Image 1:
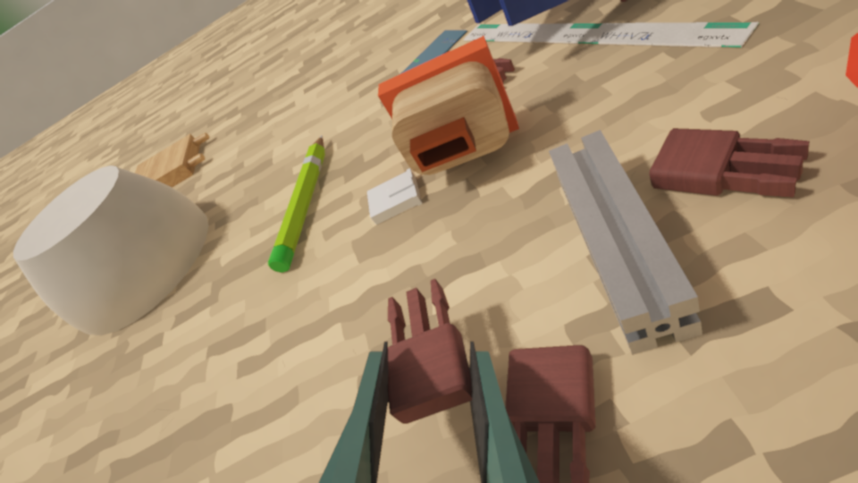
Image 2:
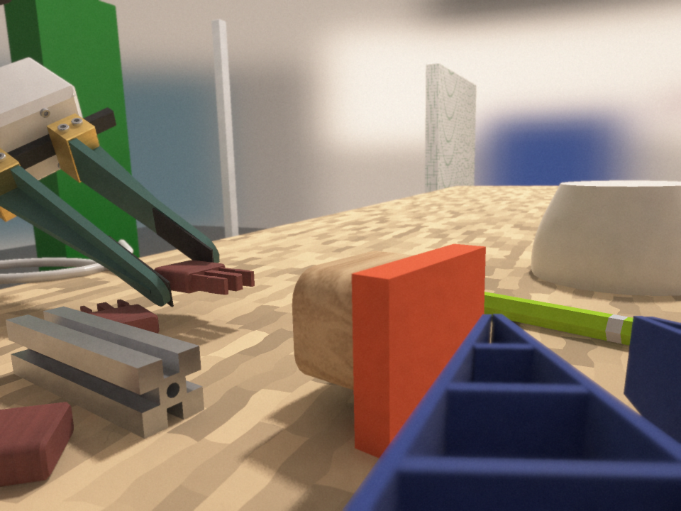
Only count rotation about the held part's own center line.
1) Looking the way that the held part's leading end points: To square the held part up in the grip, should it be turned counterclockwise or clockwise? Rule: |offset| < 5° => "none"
clockwise

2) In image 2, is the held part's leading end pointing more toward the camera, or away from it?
toward
